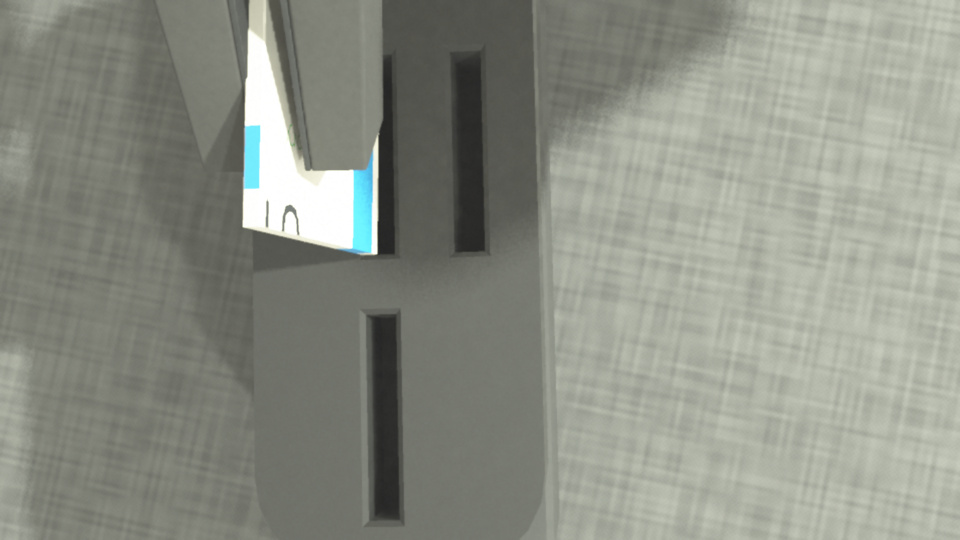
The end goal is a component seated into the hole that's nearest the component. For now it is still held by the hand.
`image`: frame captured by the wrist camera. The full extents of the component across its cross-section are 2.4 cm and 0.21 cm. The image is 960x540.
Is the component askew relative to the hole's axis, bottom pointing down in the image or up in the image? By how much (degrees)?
0 deg
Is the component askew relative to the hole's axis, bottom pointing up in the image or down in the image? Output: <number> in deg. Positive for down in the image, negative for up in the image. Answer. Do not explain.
0
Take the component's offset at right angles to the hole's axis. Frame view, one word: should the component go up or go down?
up
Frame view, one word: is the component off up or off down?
down
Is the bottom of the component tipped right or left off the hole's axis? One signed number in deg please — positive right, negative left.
11
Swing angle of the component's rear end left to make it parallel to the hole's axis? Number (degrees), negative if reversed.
-11
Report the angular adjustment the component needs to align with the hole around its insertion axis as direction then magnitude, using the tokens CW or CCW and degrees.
CCW 2
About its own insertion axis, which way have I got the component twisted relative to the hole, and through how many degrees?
Clockwise, through 2 degrees.
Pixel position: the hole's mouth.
[377, 153]
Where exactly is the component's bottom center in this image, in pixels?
[370, 159]
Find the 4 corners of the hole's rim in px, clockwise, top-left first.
[360, 54], [390, 53], [394, 253], [363, 254]
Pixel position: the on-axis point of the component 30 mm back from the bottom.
[262, 111]
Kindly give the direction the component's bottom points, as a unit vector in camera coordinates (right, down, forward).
[0.28, 0.07, 0.96]
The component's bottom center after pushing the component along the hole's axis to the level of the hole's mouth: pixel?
[373, 161]
